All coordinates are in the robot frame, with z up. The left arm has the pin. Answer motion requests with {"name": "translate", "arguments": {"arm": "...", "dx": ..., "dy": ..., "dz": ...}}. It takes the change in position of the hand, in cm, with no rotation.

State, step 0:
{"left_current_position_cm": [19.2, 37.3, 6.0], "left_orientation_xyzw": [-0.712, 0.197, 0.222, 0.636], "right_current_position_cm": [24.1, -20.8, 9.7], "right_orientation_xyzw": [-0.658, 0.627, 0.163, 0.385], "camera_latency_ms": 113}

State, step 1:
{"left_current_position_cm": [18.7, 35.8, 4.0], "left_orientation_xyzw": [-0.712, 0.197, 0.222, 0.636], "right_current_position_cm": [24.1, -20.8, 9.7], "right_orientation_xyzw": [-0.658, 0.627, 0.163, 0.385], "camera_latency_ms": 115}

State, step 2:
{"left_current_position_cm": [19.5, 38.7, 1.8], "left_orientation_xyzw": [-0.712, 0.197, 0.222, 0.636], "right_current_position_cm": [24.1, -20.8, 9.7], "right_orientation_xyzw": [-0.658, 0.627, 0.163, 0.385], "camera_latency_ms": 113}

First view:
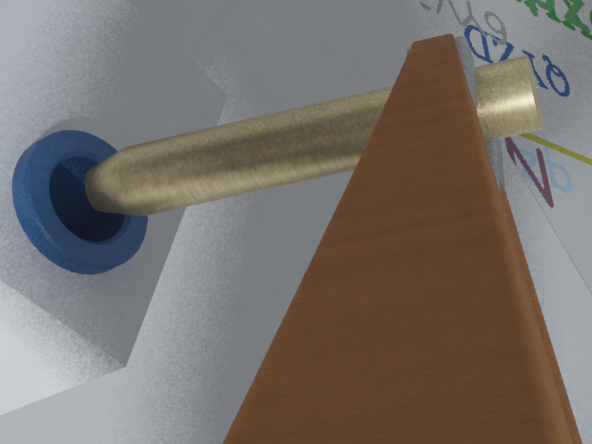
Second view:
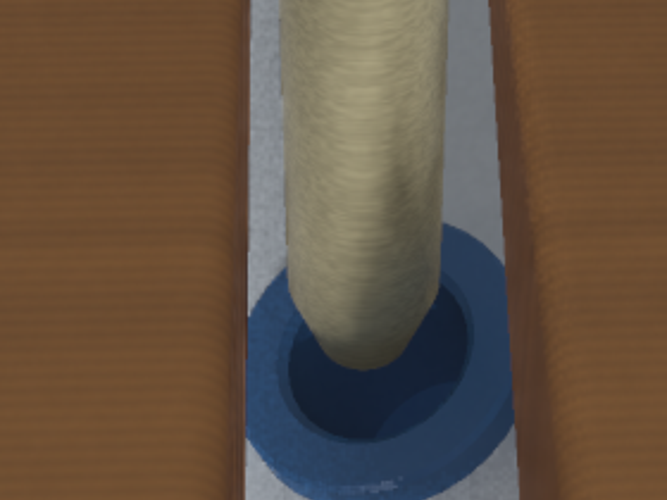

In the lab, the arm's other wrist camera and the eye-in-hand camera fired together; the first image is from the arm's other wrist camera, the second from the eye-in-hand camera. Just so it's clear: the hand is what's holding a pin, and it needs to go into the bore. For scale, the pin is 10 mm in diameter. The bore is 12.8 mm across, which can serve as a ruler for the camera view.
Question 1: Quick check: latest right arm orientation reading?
[-0.658, 0.627, 0.163, 0.385]
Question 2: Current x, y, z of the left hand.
[19.5, 38.7, 1.8]
